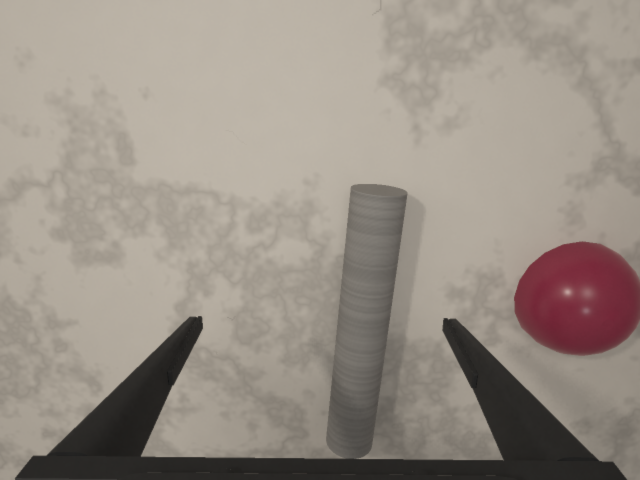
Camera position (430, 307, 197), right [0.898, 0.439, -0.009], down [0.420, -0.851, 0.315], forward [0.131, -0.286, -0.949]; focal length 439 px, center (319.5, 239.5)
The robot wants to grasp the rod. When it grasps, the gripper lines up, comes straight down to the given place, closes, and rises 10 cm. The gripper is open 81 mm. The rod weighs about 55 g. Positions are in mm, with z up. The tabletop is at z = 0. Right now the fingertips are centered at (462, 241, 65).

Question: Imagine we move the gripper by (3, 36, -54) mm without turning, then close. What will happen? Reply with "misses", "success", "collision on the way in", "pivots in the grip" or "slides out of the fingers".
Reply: success
